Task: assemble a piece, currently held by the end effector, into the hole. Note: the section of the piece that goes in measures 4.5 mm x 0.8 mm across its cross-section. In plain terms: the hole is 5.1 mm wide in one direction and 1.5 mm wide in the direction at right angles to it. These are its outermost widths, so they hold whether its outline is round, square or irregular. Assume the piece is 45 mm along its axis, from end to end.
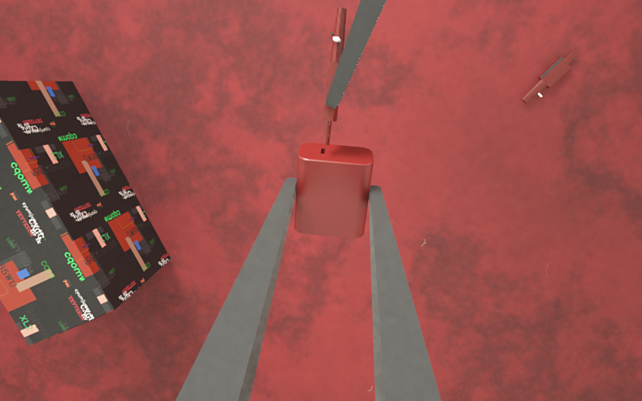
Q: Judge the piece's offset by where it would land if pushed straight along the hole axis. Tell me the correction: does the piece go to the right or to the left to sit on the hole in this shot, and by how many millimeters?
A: To the left, 1 millimeter
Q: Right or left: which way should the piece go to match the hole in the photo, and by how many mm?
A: Left, 1 mm
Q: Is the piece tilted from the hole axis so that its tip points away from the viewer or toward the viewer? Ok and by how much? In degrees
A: toward, 18°
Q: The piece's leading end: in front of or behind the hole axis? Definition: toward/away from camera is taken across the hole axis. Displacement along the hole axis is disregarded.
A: in front
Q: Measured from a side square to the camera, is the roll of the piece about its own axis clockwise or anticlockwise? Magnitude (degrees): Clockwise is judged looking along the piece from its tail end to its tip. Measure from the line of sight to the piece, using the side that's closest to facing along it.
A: Can't tell exactly from this view: somewhere between 30° clockwise and 6° anticlockwise. A closer look or another angle would help.
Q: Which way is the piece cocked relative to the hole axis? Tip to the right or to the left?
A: left
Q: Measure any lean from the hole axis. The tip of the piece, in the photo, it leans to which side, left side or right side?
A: left
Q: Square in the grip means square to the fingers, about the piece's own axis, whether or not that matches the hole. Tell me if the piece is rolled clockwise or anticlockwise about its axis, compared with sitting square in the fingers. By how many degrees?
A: Unclear from this view: somewhere between 27° clockwise and 9° anticlockwise. A closer look or another angle would help.
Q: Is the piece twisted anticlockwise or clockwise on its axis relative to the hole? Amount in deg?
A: Unclear from this view: probably between 28° clockwise and 9° anticlockwise. A closer look or another angle would help.
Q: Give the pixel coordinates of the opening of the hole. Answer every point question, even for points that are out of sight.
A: [323, 151]
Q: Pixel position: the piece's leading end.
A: [327, 145]
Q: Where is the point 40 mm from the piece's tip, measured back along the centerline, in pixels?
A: [340, 24]
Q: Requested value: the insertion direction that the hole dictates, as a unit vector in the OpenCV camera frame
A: [-0.07, 0.88, 0.48]
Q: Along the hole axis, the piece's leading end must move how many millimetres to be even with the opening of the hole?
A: 4 mm
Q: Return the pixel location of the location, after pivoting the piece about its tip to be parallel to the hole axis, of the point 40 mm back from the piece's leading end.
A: [336, 24]
